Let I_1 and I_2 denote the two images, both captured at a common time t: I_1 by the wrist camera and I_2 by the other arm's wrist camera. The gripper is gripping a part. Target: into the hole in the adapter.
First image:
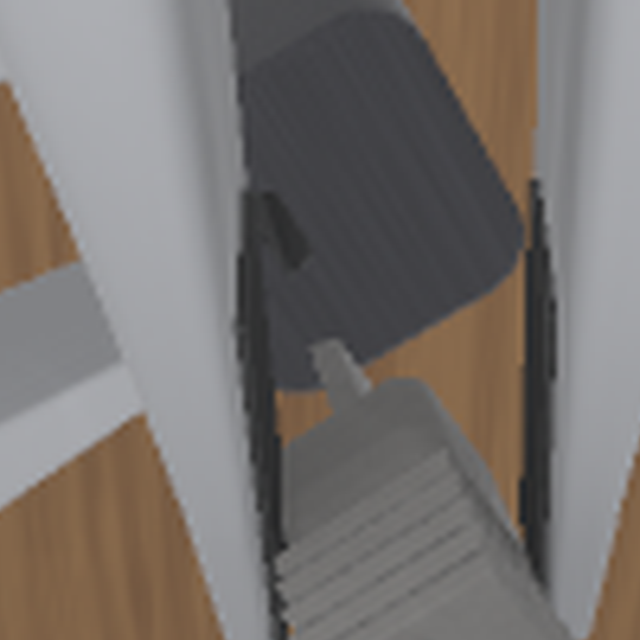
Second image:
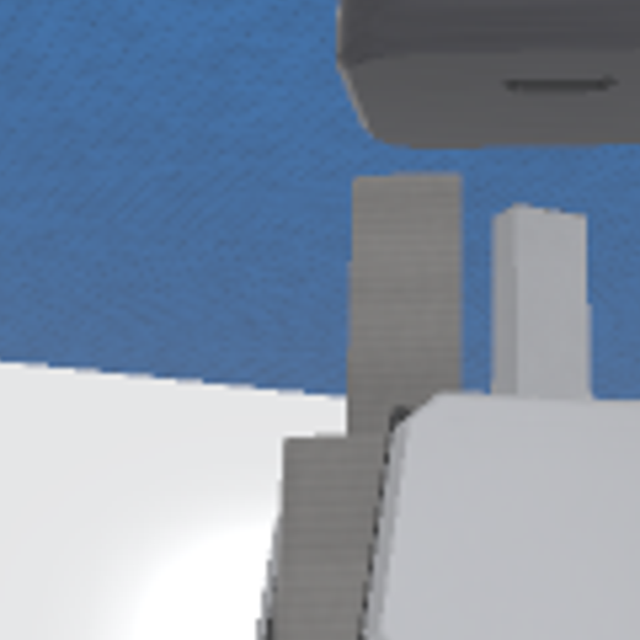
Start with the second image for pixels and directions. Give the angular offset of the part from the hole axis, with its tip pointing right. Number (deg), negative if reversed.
0

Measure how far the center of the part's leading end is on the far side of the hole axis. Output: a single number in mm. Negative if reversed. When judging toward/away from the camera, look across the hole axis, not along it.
-0.6

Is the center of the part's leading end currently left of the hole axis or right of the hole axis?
Left

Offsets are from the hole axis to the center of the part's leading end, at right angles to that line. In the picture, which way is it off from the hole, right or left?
left

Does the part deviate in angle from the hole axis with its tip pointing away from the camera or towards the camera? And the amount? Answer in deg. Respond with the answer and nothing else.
0°

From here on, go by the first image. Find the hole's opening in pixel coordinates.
[279, 230]

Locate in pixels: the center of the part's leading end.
[344, 370]

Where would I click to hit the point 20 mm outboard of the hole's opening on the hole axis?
[326, 369]

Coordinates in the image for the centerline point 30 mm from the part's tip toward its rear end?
[433, 621]

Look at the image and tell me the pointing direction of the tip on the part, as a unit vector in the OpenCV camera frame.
[-0.21, -0.59, 0.78]

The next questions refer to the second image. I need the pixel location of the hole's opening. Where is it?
[559, 86]

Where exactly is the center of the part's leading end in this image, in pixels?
[409, 177]

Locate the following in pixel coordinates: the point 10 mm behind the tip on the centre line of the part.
[406, 358]

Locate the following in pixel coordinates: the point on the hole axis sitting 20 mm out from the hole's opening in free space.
[569, 442]

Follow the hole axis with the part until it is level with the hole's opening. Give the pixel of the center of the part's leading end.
[410, 85]

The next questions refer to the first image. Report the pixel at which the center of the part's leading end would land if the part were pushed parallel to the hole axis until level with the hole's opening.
[332, 333]

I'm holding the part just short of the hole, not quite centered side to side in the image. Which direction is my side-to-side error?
Rightward.

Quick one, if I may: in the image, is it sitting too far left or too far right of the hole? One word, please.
right
